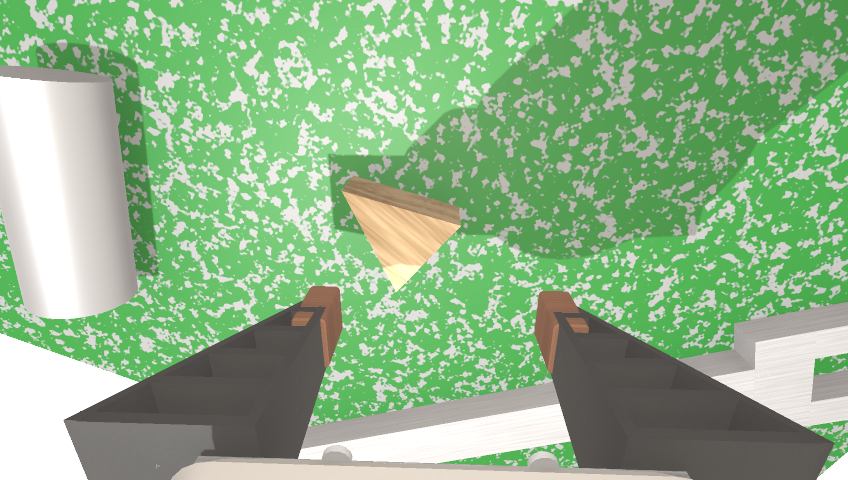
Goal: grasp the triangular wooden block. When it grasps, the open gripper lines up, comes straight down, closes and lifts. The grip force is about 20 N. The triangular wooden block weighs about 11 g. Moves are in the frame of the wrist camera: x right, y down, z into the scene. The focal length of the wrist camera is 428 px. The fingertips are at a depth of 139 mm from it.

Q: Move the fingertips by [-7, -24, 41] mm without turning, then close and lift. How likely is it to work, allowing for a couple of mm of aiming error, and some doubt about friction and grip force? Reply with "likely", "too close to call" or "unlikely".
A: too close to call
